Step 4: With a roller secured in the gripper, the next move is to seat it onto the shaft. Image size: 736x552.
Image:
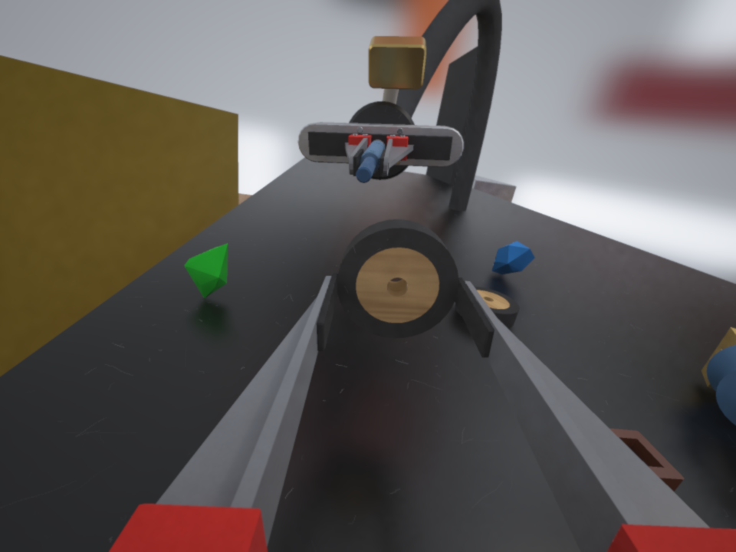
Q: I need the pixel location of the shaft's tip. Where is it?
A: (363, 175)
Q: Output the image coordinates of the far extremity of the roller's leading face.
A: (386, 320)
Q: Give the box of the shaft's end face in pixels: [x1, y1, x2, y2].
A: [357, 168, 369, 181]
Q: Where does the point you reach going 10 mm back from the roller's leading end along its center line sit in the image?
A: (396, 282)
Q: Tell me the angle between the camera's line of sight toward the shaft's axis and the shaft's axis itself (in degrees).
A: 12 deg
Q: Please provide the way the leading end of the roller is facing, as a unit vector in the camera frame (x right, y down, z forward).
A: [0.02, -0.39, 0.92]
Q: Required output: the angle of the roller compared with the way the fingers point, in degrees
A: 0 deg
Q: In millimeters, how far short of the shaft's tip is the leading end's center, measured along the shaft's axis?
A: Hard to tell from nearly end-on: probably 20 to 37 mm. A side view would settle it.
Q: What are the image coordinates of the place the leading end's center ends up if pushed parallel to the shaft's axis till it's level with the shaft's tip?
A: (395, 248)
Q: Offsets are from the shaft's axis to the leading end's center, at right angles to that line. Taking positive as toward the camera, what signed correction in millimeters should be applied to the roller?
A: +34 mm
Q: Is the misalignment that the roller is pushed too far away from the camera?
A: Yes
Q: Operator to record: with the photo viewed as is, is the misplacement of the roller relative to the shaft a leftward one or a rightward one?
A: Rightward
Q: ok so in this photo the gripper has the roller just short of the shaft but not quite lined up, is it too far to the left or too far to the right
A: too far to the right
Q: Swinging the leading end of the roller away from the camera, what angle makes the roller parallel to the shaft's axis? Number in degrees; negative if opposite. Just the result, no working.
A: -5
